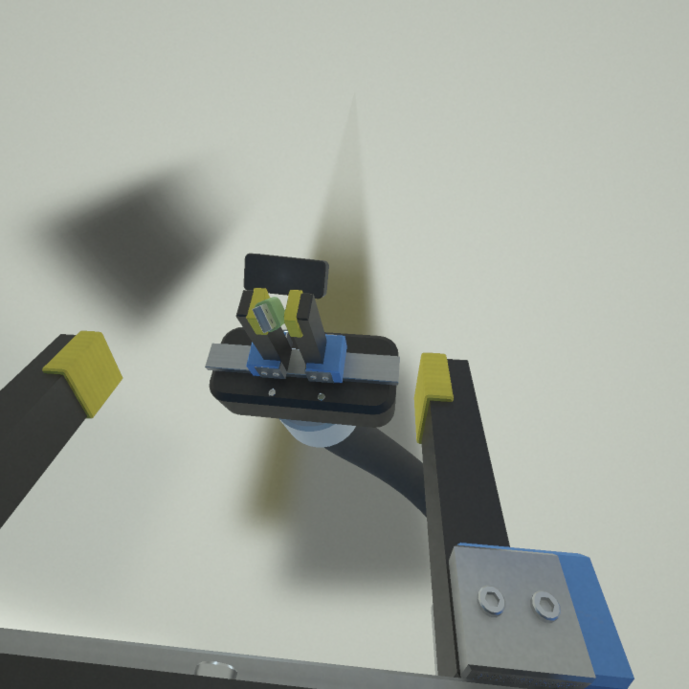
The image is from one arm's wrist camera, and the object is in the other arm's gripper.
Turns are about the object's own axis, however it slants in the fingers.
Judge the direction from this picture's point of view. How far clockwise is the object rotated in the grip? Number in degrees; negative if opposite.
-26

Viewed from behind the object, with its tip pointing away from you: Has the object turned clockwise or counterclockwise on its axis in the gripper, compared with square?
Clockwise
